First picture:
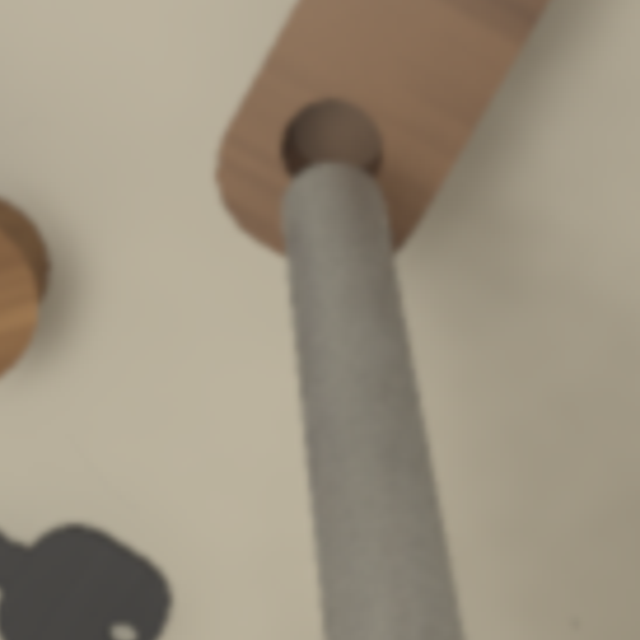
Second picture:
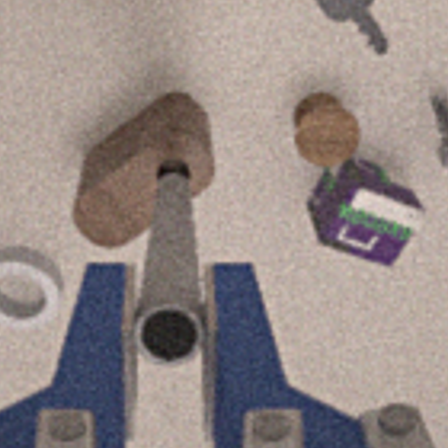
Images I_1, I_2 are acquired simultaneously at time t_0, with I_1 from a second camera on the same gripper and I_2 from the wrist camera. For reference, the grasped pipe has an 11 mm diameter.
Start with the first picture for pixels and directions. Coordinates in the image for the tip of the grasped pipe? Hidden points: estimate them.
[332, 208]
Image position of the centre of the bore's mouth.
[332, 149]
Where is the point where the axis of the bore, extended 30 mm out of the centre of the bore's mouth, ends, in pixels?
[313, 208]
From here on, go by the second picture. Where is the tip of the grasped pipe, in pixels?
[173, 190]
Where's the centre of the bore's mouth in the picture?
[173, 174]
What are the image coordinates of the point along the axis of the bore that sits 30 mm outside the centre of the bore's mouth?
[173, 219]
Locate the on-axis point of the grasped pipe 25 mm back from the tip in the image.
[173, 205]
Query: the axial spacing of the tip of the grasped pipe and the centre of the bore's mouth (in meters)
0.017
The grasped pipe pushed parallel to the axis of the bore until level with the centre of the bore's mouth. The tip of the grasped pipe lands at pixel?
[173, 166]
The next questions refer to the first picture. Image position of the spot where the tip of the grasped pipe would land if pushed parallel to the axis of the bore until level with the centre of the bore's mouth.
[341, 174]
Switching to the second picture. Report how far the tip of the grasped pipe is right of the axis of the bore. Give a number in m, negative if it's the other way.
0.000
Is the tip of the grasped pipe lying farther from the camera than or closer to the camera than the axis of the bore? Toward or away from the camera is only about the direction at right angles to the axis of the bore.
Closer
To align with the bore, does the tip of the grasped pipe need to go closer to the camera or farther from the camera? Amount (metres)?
0.003 m farther
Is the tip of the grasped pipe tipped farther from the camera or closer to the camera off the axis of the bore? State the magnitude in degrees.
19° farther
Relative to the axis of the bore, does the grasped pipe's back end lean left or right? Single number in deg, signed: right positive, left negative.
0
